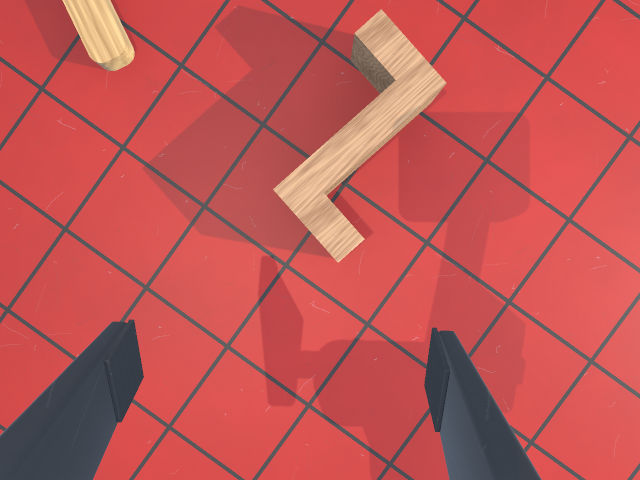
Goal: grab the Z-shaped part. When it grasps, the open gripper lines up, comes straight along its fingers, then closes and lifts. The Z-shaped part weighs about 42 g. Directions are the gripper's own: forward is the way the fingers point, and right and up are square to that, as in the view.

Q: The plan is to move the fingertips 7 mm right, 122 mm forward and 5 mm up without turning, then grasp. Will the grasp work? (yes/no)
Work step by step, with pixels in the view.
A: Open fingertips: [243, 174] and [398, 178]
Their height above the table: 16 mm
Way in: clear.
The fingers overlap it by 24 mm from their tips.
Width at the pads: 38 mm
Once gripped, the pads press on it about 20° from head-on.
Weight: about 42 g
Center of mass: [357, 143]
The pads can hold that.
Answer: yes

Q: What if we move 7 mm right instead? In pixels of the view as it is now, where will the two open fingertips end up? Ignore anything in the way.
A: [168, 349] and [457, 357]

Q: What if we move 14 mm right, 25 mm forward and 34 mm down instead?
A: [222, 388] and [445, 394]
